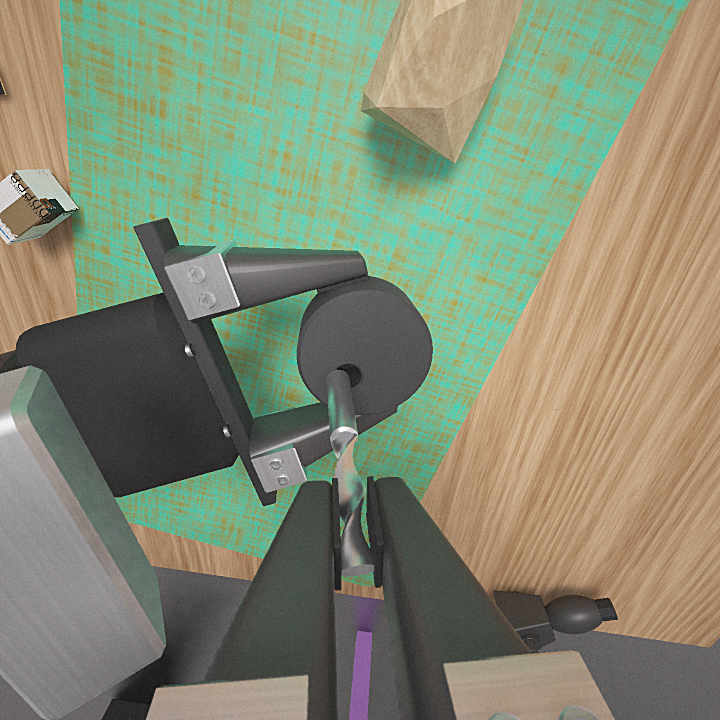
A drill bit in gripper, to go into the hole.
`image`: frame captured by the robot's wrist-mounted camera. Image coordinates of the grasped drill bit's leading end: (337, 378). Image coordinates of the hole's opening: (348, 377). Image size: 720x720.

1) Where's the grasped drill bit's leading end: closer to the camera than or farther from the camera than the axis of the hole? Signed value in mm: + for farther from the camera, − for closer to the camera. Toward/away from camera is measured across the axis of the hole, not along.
-0.5

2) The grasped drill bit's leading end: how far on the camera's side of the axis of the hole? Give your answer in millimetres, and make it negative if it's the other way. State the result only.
0.5

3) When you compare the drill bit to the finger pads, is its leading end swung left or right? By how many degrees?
left, 1.6 degrees

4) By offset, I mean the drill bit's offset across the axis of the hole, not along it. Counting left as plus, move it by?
-3.5 mm

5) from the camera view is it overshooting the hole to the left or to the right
to the left

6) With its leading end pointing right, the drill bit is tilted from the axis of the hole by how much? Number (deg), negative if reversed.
-1.1

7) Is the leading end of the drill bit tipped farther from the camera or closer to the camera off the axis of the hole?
closer

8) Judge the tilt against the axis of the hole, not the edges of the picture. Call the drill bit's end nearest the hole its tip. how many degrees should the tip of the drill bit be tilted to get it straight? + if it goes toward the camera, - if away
-6.5°

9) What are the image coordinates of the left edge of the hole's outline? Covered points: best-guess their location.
(334, 379)

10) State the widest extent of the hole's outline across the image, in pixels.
27 px

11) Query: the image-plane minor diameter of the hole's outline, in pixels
24 px

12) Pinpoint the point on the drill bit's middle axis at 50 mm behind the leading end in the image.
(350, 494)

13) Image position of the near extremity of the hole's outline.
(346, 365)

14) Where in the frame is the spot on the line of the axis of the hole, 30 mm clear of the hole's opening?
(353, 427)

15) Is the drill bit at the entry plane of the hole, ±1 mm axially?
yes

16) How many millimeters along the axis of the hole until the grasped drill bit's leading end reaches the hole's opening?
0.5 mm

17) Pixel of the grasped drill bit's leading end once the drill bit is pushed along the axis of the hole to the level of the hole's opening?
(337, 377)

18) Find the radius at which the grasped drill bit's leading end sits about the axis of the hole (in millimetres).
3.5 mm
